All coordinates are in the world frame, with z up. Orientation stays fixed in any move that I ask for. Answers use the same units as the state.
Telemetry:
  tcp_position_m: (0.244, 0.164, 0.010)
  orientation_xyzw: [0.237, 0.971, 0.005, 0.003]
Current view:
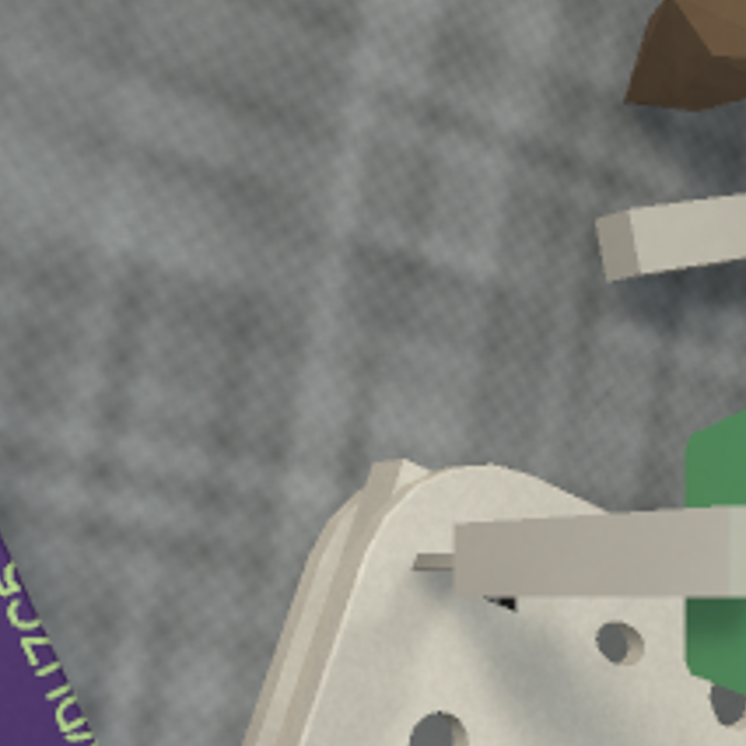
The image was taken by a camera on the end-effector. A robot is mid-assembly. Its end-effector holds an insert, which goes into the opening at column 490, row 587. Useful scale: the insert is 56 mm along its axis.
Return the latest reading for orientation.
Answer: [0.237, 0.971, 0.005, 0.003]
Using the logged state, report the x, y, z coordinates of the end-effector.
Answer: (0.244, 0.164, 0.010)
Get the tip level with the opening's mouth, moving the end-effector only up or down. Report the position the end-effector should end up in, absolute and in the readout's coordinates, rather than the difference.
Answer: (0.244, 0.164, 0.010)
